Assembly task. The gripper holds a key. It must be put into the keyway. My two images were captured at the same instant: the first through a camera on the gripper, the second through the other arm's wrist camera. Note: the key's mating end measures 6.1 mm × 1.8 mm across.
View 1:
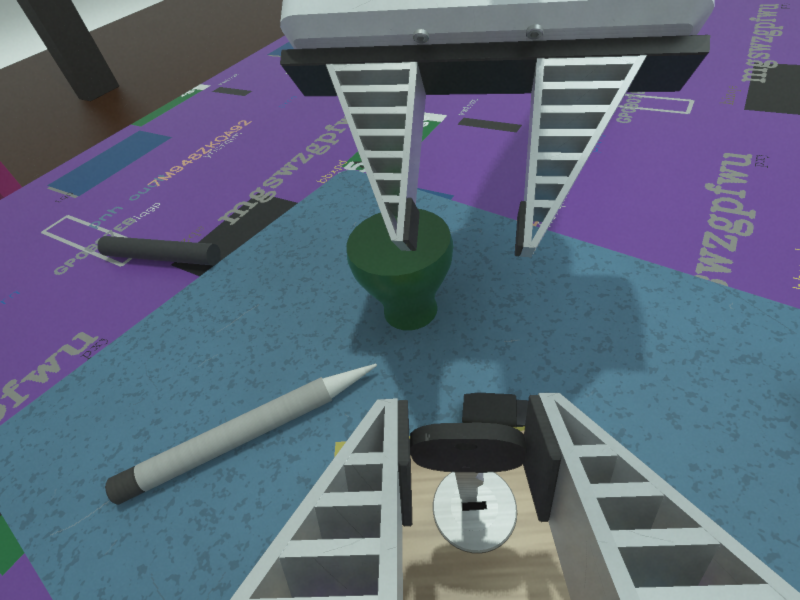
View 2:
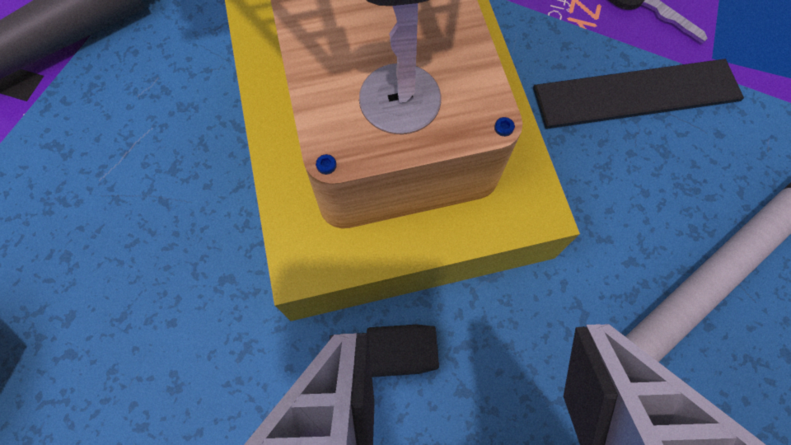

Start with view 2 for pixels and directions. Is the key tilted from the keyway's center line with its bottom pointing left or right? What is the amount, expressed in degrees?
1° right
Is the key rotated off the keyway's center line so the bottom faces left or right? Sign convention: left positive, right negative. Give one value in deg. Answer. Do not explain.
-1
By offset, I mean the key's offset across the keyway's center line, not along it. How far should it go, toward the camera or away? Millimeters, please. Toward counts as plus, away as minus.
-1.6 mm
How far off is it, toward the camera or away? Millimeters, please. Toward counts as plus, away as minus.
+1.6 mm
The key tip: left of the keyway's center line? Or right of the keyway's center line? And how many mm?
0.6 mm right
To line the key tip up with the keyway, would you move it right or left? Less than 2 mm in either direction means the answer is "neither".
neither
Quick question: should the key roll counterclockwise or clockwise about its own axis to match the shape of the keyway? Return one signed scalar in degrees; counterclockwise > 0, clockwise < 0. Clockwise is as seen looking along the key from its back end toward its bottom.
5
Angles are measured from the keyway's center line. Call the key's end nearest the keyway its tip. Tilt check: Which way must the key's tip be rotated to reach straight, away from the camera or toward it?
The tip must be rotated 8° away from the camera.
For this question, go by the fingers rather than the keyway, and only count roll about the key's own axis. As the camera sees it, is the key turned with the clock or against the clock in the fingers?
with
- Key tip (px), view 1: (472, 498)
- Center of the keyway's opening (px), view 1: (474, 506)
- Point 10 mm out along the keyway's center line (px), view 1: (473, 491)
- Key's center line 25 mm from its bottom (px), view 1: (469, 472)
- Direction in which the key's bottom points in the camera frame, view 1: [0.15, 0.57, 0.81]
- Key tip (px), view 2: (402, 99)
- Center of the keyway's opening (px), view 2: (400, 96)
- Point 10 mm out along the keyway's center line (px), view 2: (400, 72)
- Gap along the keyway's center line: 0.8 mm
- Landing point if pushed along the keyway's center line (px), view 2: (402, 101)
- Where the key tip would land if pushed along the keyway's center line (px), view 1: (472, 499)
